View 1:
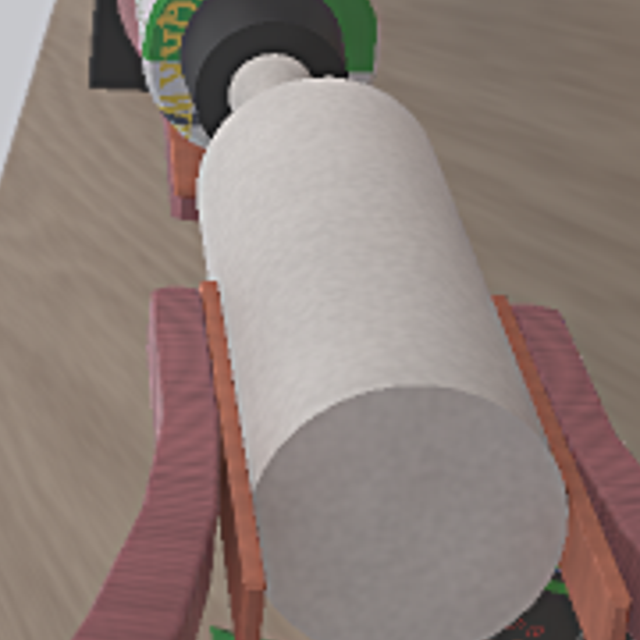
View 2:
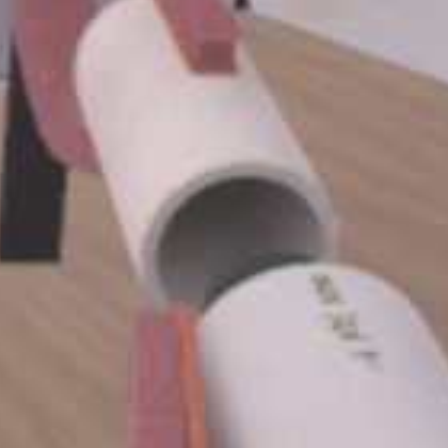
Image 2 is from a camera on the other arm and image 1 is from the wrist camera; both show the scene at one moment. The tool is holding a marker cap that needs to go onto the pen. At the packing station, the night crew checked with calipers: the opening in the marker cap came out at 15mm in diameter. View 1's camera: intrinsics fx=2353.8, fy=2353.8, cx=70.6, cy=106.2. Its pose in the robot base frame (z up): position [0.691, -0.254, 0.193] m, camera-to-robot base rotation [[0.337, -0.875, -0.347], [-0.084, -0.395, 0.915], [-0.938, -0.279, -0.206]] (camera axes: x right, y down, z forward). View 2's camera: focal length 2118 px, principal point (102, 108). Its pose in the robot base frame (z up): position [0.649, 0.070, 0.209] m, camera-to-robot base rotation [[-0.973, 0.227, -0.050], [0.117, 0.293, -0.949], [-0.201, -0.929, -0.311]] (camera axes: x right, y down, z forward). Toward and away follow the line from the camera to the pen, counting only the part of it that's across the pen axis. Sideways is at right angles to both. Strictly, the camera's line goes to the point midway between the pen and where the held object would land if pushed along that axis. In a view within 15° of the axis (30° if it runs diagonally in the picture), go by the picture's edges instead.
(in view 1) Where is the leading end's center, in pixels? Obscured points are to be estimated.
(317, 188)

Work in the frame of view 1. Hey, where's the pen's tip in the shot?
(279, 123)

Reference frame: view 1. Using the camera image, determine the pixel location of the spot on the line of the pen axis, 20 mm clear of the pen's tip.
(306, 231)

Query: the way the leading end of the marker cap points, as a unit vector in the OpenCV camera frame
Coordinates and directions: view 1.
[-0.01, -0.37, 0.93]

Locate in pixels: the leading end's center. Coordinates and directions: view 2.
(241, 255)

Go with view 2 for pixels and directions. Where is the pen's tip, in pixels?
(260, 290)

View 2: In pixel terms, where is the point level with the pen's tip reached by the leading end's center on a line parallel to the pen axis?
(266, 311)

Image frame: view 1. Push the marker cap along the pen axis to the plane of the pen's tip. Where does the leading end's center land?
(302, 133)

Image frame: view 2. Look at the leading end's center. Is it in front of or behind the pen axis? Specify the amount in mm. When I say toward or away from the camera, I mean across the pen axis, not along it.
2.0 mm behind

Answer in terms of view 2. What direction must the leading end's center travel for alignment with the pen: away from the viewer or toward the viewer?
Toward
